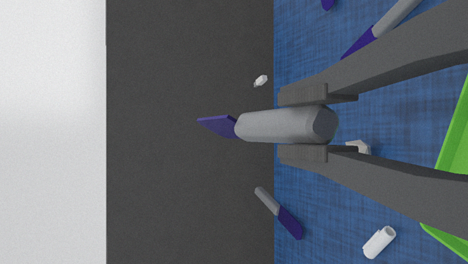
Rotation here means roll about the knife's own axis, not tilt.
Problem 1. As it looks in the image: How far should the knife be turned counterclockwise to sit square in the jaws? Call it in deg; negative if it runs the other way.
28
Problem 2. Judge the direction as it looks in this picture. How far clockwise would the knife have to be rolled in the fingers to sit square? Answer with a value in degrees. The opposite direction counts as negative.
-28
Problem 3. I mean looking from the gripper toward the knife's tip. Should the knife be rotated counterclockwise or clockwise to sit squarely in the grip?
Counterclockwise
